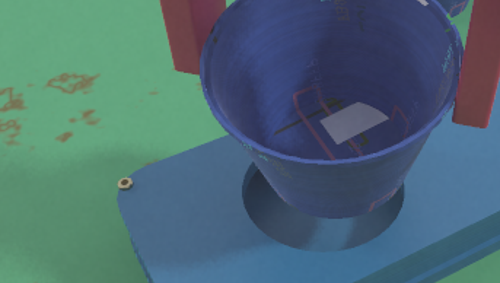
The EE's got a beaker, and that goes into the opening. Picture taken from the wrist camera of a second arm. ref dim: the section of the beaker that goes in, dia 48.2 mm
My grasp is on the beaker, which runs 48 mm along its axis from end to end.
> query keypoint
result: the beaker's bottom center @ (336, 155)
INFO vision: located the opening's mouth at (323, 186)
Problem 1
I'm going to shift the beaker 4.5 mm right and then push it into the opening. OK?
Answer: Not yet. That move goes the wrong way. Swing the beaker's tail end 2.6 degrees right and 10.1 degrees away from the camera, pivoting on its bottom. Move the beaker 4.5 mm left. Then slide it straight in.
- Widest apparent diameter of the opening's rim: 162 px
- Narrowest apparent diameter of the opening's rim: 121 px
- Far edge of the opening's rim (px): (323, 130)
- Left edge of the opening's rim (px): (242, 186)
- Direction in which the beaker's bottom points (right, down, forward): [0.06, 0.53, 0.85]
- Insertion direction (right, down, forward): [0.01, 0.67, 0.74]
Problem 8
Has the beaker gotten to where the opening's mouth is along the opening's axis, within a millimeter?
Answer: No
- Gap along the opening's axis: 13.0 mm
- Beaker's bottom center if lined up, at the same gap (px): (323, 160)
